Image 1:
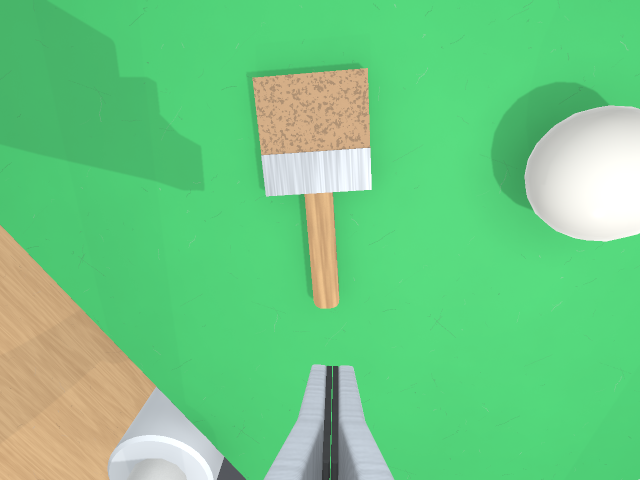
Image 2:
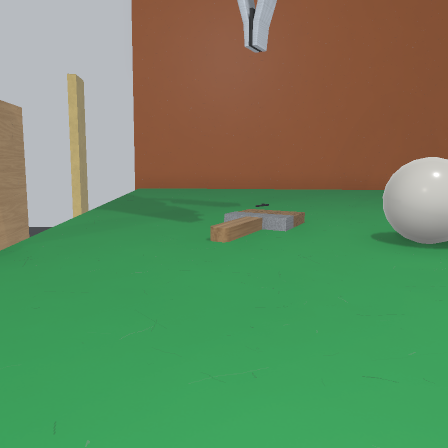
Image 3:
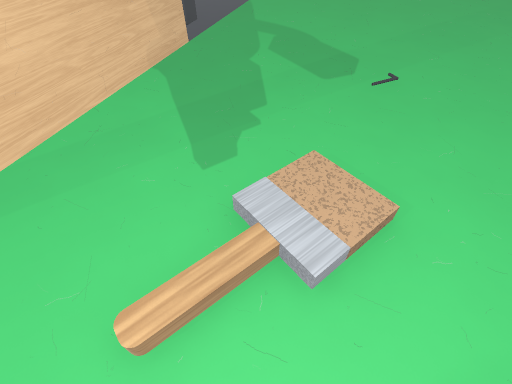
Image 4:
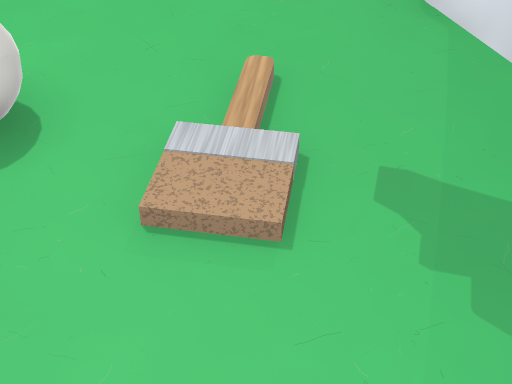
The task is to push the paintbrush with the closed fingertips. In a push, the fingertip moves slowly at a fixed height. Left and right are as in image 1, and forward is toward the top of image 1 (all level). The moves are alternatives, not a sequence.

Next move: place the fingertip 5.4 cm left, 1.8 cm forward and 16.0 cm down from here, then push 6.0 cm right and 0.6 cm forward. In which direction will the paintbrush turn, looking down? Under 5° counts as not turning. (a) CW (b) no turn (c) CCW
c

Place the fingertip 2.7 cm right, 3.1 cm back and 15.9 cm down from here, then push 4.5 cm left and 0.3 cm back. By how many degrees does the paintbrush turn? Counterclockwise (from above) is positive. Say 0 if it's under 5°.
-16

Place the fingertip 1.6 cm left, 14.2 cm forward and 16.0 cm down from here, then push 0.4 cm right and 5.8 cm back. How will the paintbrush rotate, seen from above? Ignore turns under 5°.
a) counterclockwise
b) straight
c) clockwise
b
